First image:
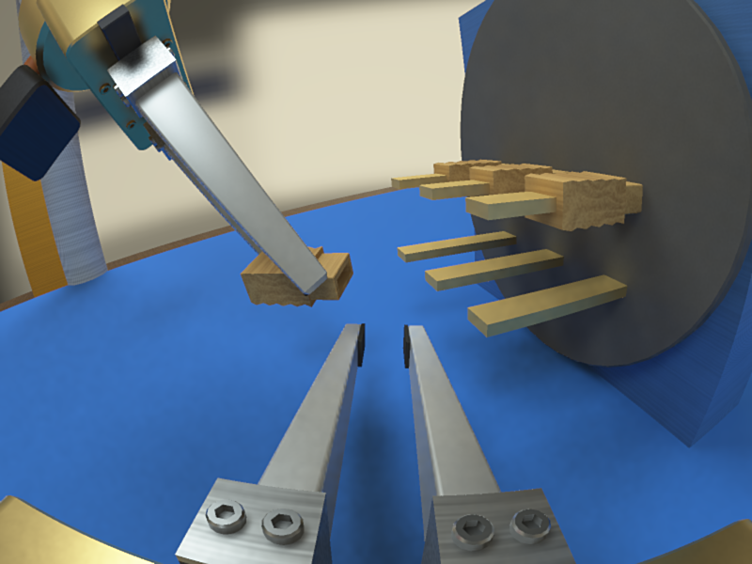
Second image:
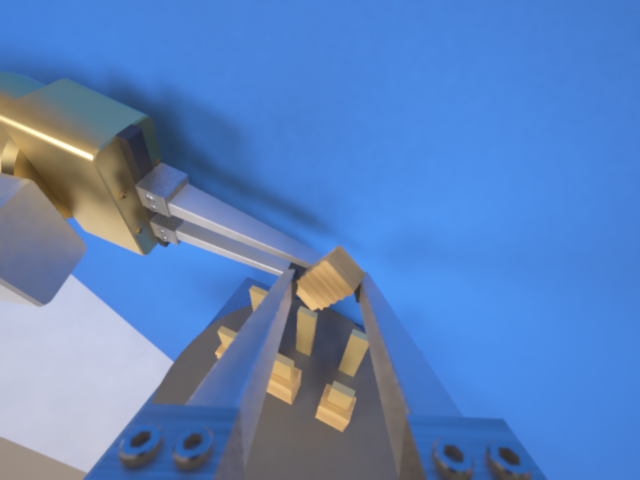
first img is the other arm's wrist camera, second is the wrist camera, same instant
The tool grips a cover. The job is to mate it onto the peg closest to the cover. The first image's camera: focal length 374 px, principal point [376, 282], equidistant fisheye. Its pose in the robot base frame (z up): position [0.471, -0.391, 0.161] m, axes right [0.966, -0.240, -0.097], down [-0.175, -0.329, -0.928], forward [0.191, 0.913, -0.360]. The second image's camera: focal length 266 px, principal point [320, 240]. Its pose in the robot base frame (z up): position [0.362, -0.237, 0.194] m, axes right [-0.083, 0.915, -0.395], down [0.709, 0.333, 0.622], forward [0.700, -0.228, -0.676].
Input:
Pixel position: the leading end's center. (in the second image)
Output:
[306, 293]

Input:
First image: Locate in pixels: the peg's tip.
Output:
[430, 280]

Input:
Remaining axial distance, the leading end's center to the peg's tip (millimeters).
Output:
32 mm

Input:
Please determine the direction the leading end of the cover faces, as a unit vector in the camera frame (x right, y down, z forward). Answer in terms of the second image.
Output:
[-0.53, 0.45, 0.72]

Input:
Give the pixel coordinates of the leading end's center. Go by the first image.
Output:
[344, 275]

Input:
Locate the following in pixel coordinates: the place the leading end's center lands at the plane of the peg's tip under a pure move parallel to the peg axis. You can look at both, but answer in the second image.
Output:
[303, 322]

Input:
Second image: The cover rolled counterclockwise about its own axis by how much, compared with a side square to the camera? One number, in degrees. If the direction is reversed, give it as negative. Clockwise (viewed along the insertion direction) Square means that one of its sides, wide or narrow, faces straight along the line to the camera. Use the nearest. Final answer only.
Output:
13

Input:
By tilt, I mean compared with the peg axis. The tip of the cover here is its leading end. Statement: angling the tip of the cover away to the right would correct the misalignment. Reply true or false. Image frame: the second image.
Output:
true

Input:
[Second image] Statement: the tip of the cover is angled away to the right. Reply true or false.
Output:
false

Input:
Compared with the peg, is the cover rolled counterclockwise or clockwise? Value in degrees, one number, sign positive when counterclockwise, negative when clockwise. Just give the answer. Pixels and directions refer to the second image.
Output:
-11

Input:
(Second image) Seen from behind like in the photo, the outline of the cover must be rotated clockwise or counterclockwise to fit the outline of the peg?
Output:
counterclockwise

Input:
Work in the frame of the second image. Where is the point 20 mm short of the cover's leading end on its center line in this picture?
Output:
[325, 280]

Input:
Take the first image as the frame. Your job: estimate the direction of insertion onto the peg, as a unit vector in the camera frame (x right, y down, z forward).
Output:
[0.97, -0.18, 0.19]

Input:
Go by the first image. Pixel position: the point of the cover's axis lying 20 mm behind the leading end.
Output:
[294, 275]

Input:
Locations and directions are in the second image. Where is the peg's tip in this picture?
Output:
[307, 312]

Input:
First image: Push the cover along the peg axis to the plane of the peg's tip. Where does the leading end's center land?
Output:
[429, 261]

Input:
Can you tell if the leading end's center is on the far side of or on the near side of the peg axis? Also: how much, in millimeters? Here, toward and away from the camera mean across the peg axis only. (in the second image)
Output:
7 mm to the near side

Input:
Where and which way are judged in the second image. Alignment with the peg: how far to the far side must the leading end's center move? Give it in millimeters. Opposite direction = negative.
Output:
7

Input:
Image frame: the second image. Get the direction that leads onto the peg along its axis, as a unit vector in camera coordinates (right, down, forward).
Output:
[-0.08, 0.71, 0.70]

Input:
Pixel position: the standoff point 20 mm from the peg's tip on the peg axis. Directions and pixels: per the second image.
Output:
[309, 294]

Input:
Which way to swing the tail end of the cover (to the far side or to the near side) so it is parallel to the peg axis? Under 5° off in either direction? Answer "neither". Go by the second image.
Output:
far side

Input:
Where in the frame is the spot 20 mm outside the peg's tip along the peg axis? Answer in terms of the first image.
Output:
[379, 290]

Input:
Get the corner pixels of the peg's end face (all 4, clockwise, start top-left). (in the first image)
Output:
[424, 270], [436, 281], [437, 291], [425, 280]

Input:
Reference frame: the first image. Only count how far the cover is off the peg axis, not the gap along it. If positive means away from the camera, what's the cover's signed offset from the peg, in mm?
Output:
-2 mm

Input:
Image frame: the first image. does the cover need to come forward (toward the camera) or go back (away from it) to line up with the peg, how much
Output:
back, 2 mm

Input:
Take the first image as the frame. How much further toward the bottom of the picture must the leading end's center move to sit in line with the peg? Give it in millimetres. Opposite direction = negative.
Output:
7

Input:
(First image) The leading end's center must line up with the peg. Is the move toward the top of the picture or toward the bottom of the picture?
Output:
down
